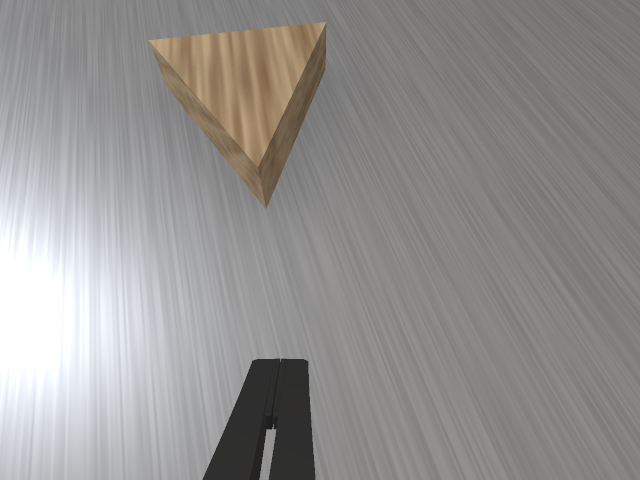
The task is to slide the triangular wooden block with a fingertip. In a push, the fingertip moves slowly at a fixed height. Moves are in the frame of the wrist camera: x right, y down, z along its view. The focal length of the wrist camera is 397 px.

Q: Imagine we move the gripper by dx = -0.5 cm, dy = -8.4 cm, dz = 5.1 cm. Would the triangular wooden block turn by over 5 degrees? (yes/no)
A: yes

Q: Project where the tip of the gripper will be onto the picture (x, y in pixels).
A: [280, 107]

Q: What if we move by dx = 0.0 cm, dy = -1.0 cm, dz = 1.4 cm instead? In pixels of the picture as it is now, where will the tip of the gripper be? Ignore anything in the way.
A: [285, 315]

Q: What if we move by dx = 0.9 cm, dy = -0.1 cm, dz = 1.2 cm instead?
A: [316, 349]
